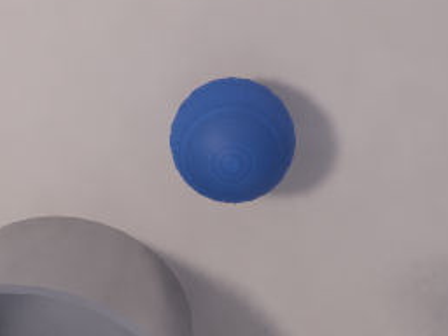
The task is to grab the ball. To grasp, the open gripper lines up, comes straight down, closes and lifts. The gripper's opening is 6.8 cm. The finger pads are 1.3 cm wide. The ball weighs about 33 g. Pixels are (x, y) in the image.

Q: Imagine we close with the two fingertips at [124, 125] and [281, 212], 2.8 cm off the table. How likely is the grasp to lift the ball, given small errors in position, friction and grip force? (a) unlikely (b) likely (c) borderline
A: c
